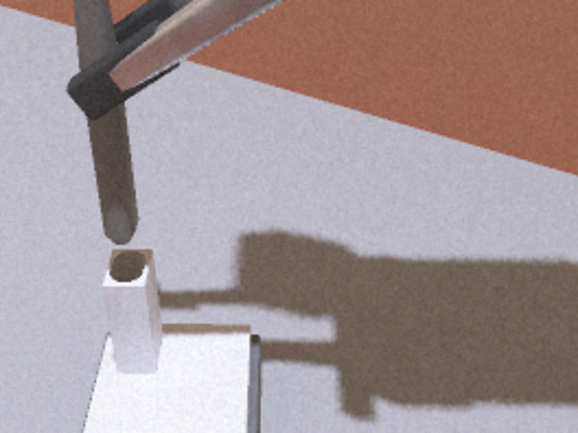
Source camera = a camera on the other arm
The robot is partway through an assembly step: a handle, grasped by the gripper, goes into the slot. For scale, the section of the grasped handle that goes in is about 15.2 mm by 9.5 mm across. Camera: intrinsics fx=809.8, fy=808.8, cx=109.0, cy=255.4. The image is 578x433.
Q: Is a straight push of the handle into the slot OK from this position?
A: Yes. It's lined up and straight, so guide it straight in.

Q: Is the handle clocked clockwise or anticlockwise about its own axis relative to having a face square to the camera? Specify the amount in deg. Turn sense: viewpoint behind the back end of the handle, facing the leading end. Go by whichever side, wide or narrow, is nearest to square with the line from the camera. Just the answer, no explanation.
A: 13° clockwise

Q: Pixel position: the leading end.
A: (123, 236)

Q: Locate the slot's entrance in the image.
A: (127, 266)

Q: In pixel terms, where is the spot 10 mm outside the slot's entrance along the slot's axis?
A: (124, 240)

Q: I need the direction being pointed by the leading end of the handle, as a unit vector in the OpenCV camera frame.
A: [0.12, 0.81, 0.58]

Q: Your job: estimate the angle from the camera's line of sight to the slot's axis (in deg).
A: 54

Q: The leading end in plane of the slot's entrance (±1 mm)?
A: No

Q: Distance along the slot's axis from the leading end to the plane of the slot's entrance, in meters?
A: 0.0114 m

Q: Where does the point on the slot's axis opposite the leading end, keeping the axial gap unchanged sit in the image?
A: (123, 236)

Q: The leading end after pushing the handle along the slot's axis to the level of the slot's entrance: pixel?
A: (127, 266)
